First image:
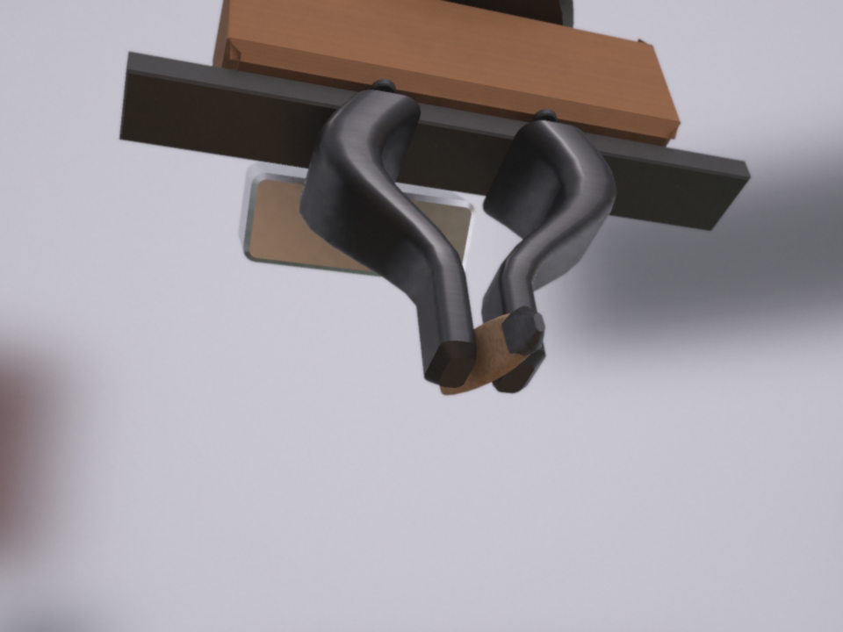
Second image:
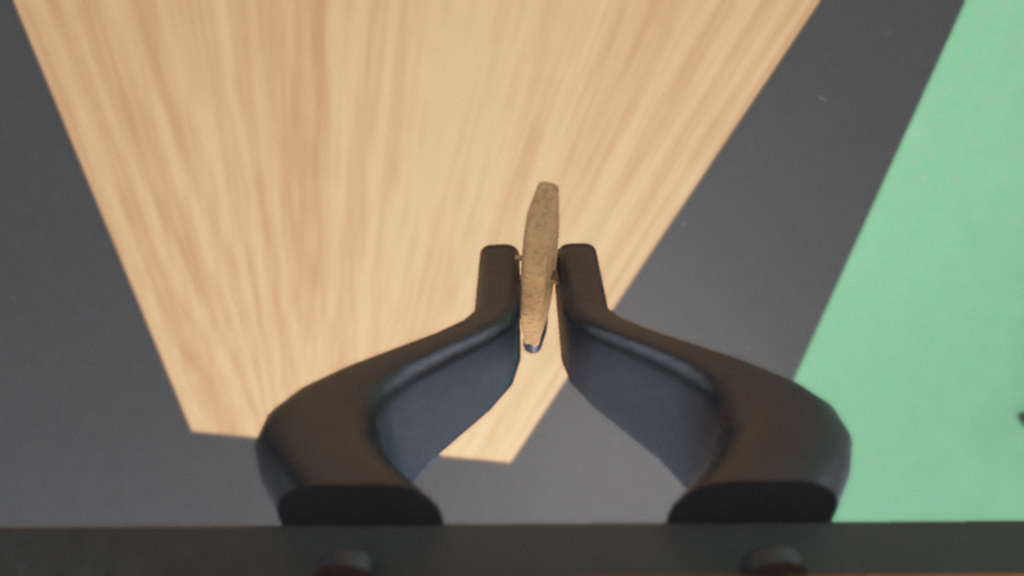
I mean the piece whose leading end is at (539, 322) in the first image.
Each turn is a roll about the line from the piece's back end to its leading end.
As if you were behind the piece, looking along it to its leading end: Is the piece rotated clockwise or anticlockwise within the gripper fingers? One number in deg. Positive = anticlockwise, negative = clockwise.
-18
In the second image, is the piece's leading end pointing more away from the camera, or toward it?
away
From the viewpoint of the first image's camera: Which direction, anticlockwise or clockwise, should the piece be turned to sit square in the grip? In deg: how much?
18° clockwise
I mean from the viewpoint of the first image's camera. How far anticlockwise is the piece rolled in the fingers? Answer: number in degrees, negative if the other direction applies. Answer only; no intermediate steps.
18
